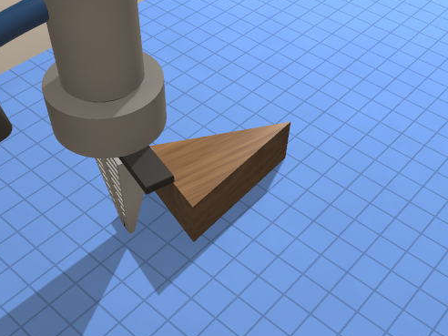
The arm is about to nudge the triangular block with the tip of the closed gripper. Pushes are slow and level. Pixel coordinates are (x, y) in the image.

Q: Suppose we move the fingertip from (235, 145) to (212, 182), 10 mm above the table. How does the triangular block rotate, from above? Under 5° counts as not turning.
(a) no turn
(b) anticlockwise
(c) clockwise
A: c
